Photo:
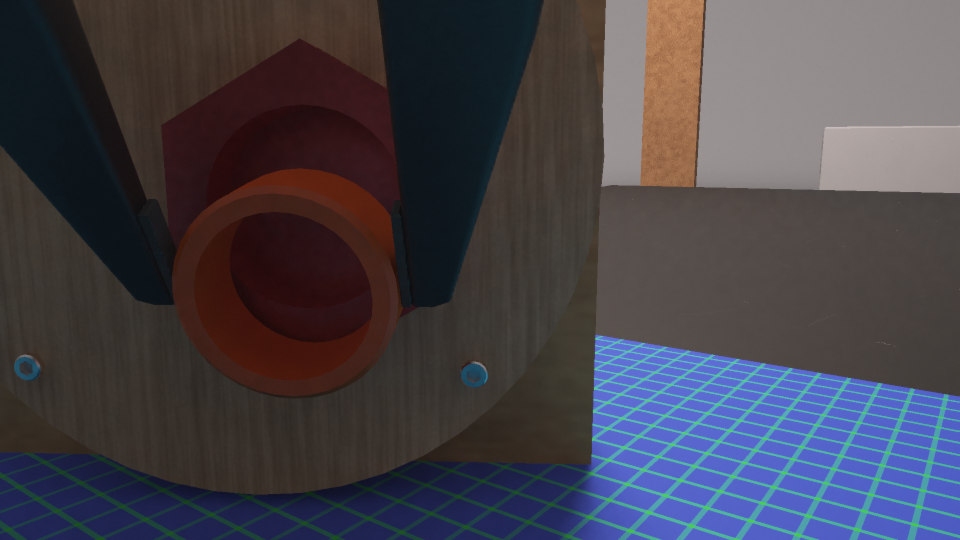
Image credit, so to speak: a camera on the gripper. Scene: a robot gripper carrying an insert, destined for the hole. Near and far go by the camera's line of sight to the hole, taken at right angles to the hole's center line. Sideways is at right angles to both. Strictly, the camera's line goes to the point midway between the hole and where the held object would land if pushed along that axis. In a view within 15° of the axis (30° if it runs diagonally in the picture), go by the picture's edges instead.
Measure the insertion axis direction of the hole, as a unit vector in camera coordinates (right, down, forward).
[0.04, -0.17, 0.98]
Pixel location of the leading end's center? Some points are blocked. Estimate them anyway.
(308, 269)
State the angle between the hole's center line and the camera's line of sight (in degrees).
17
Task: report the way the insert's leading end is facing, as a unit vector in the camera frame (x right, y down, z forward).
[0.03, -0.31, 0.95]
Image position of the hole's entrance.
(306, 209)
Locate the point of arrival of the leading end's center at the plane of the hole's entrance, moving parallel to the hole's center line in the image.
(312, 266)
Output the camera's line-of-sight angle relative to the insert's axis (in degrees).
23
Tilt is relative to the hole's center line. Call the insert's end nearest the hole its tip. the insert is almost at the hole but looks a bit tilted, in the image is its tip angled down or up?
its tip is angled up.
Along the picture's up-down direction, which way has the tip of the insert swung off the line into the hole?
Upward
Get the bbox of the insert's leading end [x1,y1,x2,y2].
[207, 169, 408, 361]
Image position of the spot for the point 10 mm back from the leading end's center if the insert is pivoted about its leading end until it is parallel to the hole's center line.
(291, 279)
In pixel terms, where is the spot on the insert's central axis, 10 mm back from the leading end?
(293, 287)
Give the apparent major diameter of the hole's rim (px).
207
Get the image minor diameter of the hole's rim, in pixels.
196
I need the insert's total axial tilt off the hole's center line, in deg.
8
